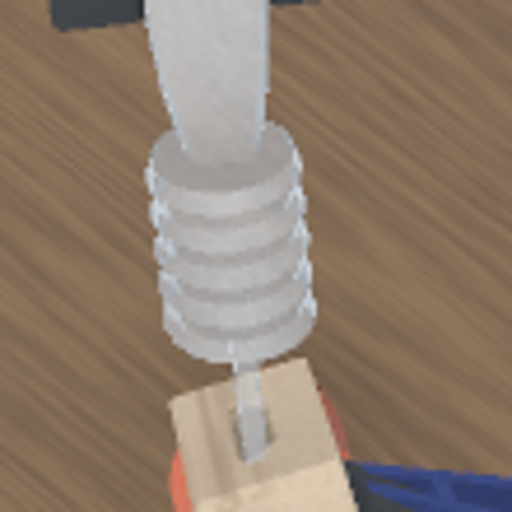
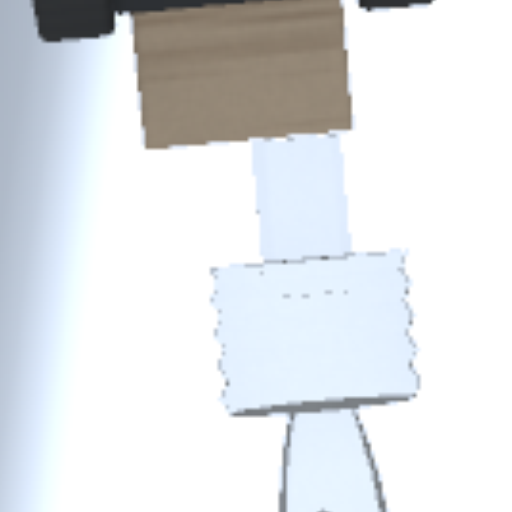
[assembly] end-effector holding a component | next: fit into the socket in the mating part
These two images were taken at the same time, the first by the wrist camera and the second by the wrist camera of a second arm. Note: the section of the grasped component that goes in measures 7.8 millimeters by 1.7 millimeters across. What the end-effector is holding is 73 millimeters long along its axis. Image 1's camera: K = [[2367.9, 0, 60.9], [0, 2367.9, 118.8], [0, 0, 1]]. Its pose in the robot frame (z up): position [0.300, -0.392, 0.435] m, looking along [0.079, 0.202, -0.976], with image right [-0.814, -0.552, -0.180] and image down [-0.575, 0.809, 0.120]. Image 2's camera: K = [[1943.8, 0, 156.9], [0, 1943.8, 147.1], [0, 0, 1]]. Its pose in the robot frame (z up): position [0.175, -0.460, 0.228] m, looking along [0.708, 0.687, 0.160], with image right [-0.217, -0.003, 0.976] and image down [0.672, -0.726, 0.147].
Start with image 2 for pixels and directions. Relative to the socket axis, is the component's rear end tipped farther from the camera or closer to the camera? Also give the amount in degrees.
closer, 10°
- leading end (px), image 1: (254, 440)
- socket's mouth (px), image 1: (250, 427)
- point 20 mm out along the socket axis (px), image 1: (174, 191)
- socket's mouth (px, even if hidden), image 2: (247, 131)
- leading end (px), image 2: (296, 137)
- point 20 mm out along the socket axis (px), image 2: (268, 359)
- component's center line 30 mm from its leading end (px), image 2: (330, 490)
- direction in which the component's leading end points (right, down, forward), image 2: [-0.09, -0.99, 0.05]
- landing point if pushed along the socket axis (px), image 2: (295, 126)
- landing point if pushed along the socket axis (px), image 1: (257, 452)
